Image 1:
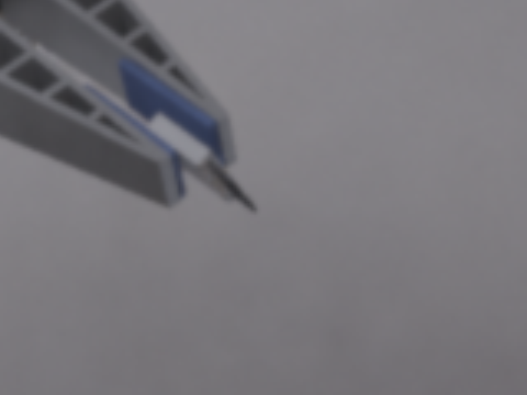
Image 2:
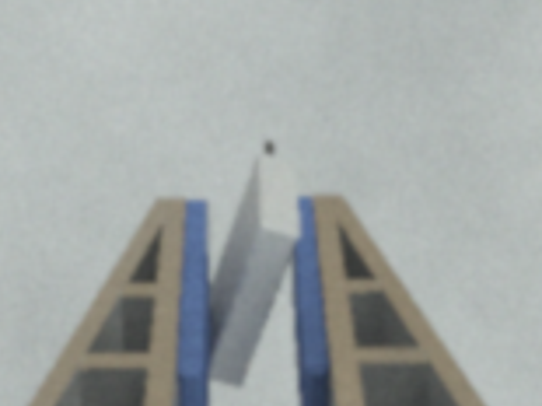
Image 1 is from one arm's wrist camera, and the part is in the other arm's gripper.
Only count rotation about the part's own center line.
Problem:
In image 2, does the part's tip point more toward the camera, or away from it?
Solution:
away
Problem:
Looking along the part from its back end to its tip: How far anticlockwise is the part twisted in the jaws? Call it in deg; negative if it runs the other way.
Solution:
-19
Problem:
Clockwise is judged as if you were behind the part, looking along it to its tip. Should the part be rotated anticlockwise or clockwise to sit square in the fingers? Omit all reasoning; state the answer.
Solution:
anticlockwise
